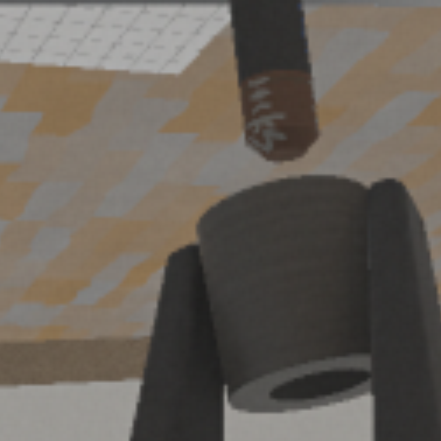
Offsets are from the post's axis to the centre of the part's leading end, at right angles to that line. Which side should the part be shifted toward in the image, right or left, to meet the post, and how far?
Right, 0.9 mm
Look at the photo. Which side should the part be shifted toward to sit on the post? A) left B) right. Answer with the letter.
B
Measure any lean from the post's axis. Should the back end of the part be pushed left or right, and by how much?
Left, 4.5°
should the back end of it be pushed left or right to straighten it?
left
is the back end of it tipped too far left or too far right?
right
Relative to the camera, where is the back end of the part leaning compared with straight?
Toward the camera
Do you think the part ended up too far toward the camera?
Yes
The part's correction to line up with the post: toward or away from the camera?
Away
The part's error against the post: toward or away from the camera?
Toward
